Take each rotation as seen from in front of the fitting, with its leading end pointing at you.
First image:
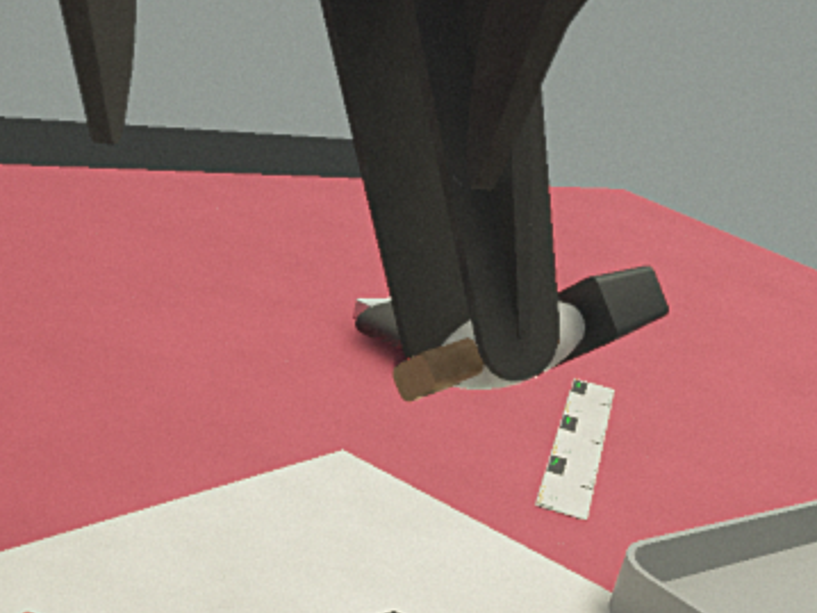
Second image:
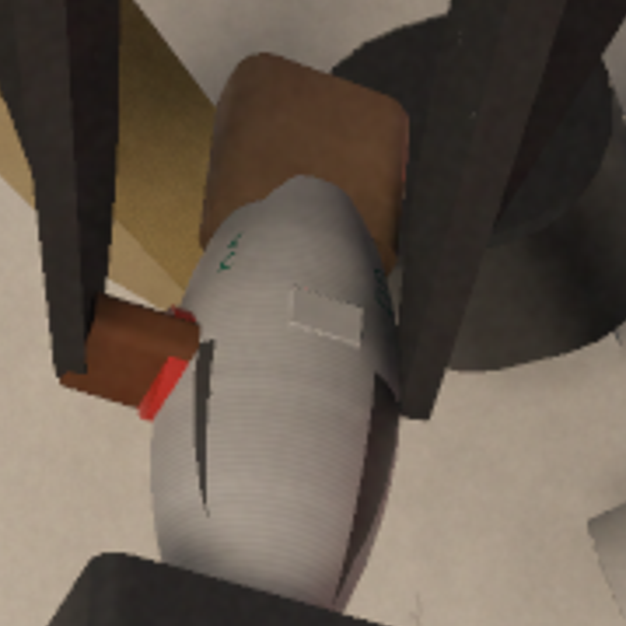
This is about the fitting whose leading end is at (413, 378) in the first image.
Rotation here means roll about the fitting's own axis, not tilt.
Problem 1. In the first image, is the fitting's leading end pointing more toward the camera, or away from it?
toward
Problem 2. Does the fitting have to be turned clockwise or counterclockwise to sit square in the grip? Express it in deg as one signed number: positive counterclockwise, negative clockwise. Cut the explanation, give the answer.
-17
